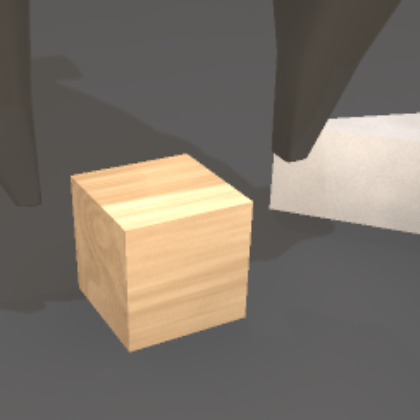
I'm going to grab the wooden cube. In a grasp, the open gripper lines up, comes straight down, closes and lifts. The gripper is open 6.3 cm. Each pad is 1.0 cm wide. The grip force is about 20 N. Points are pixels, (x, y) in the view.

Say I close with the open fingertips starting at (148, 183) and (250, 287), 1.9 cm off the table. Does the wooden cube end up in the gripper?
Yes
